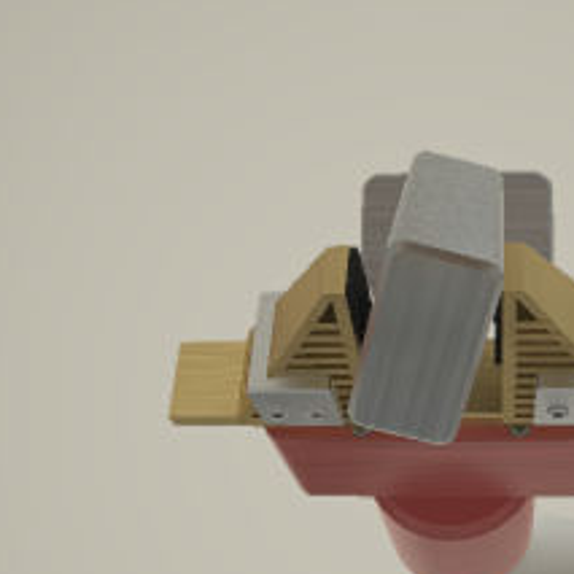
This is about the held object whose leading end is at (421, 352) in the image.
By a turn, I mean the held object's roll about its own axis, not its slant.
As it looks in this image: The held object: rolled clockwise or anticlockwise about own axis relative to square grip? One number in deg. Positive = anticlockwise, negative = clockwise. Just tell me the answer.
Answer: -16
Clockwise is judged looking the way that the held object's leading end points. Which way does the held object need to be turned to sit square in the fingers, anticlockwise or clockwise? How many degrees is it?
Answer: 16° clockwise
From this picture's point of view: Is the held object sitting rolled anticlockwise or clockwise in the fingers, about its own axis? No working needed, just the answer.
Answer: Clockwise
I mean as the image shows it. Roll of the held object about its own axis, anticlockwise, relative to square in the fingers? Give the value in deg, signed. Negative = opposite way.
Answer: -16
